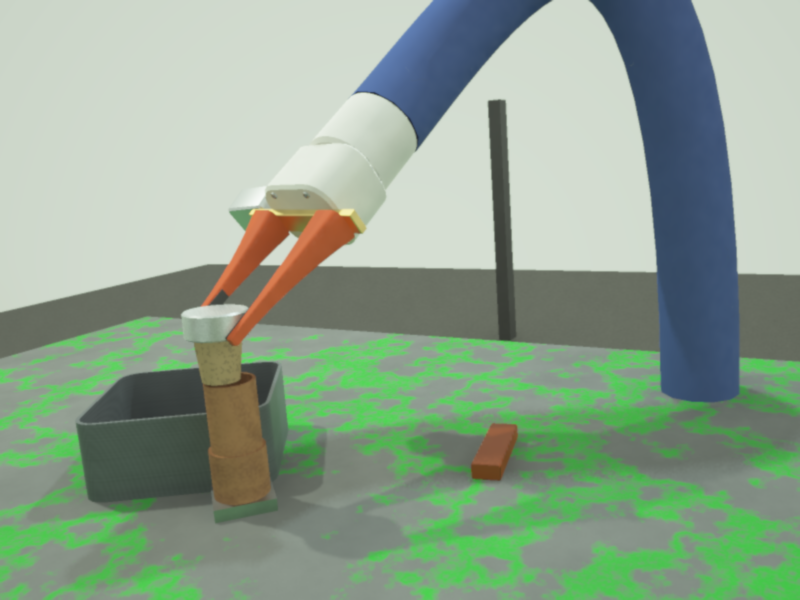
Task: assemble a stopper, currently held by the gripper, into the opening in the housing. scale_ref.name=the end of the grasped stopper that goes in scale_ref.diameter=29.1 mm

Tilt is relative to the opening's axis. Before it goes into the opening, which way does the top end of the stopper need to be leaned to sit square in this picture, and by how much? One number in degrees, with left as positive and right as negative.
2°
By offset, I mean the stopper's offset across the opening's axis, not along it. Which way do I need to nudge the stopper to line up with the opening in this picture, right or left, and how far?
Right, 5 mm
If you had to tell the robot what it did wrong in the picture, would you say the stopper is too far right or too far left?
I'd say it's too far left.
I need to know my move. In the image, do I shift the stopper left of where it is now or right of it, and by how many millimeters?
Right of it, 5 mm
